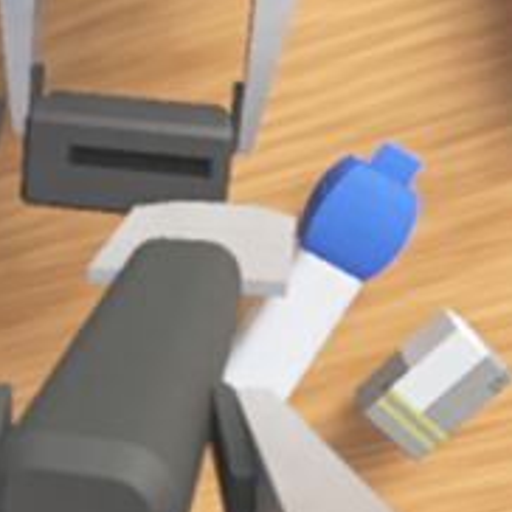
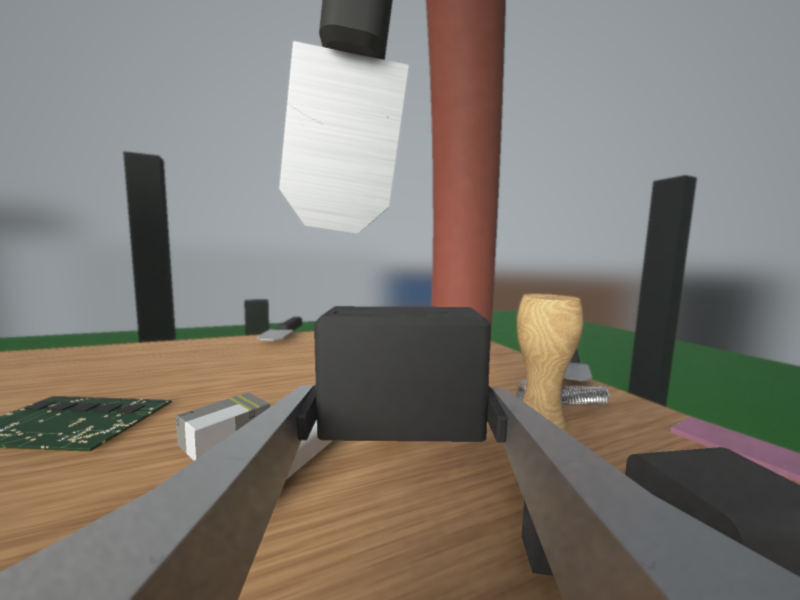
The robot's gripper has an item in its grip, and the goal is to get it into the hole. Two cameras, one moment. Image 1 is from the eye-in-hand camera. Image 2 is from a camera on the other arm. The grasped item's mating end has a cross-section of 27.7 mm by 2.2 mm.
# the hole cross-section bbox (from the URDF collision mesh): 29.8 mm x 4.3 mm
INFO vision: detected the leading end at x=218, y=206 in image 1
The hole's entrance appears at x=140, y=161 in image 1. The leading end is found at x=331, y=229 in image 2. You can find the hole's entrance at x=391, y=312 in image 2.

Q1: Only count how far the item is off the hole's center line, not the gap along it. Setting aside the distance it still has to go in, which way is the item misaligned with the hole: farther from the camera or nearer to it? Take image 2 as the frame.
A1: Farther

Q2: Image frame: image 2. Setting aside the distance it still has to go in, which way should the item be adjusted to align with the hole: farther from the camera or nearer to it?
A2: Nearer

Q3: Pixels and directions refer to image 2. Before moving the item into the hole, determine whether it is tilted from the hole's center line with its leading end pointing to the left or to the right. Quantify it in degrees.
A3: left, 8°

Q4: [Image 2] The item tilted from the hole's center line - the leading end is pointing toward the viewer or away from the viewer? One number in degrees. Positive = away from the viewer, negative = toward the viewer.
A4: +1

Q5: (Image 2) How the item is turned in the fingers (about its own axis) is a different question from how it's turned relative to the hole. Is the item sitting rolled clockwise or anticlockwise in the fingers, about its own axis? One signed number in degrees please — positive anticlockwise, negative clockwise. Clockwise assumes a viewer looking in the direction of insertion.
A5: 0

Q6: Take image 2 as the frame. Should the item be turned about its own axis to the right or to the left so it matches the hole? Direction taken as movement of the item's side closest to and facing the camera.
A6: left

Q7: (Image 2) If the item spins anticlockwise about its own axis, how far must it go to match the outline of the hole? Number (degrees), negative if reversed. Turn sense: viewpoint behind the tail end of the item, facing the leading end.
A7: -5

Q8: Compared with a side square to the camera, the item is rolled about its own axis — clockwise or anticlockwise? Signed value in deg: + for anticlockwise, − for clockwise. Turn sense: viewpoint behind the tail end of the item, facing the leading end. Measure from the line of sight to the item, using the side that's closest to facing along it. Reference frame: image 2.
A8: -8
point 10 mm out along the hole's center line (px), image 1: x=137, y=173
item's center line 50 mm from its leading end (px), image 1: x=176, y=302
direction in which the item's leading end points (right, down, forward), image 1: [0.23, -0.20, 0.95]
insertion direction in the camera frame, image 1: [0.09, -0.22, 0.97]
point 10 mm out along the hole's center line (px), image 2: x=391, y=274
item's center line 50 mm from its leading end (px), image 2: x=356, y=19
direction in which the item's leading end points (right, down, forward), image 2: [-0.15, 0.98, 0.14]
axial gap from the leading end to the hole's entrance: 21.4 mm
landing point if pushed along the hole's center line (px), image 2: x=333, y=310
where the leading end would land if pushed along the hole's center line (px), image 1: x=215, y=178
